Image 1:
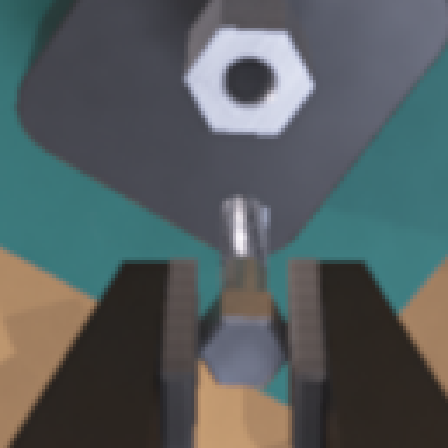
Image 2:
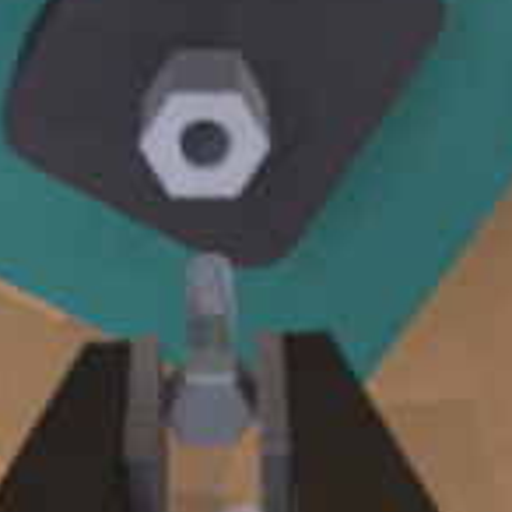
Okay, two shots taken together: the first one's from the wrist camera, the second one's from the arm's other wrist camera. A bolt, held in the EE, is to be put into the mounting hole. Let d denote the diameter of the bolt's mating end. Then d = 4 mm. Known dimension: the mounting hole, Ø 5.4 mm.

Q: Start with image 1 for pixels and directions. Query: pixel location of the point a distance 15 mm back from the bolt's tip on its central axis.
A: (243, 312)
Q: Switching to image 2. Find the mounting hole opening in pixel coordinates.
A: (204, 145)
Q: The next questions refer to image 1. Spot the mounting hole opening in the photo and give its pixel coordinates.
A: (249, 82)
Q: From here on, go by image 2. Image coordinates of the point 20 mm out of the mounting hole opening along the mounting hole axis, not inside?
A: (203, 240)
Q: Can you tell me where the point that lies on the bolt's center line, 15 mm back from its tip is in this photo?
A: (210, 370)
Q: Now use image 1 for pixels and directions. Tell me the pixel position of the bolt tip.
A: (243, 214)
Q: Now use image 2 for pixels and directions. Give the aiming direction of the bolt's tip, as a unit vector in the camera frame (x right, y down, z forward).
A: [0.00, -0.38, 0.92]
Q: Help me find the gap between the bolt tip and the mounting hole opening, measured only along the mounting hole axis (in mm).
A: 26.4
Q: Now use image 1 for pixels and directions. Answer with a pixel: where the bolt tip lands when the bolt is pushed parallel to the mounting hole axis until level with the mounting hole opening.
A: (243, 84)
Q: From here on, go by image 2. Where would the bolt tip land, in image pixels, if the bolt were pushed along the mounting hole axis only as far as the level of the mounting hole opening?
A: (210, 142)
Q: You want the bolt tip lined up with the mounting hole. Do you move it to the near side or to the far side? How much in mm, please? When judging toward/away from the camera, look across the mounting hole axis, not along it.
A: 0.3 mm to the far side
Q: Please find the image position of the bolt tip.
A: (210, 272)
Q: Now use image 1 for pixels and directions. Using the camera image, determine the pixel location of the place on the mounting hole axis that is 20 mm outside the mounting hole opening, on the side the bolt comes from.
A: (250, 176)
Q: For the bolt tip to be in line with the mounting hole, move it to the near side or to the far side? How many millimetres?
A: 0.3 mm to the near side
